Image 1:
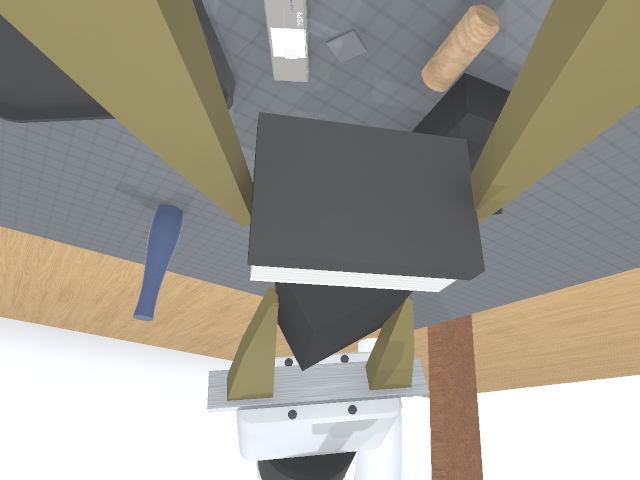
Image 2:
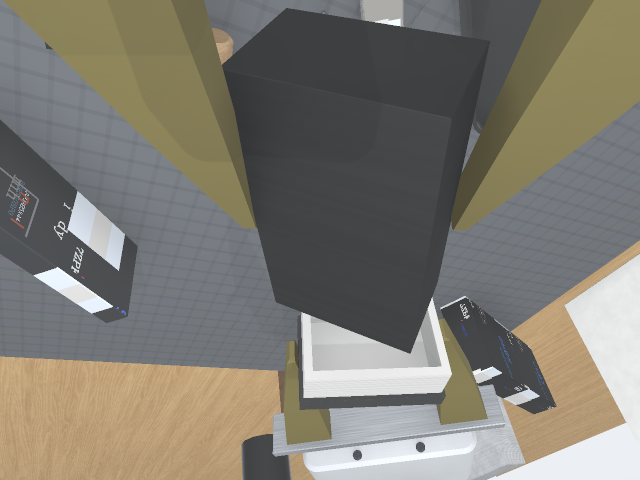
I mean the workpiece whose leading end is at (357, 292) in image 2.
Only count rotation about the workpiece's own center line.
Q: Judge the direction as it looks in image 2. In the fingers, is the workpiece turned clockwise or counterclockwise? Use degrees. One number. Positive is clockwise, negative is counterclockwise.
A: 24

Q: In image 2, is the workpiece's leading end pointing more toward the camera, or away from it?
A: Away

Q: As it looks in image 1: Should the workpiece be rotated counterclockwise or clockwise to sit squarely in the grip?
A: Clockwise

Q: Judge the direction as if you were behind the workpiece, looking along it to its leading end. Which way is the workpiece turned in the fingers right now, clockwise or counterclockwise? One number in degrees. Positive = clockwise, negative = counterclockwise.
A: 24

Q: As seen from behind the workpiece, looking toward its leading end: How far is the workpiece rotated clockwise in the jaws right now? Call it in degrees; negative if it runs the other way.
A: 24
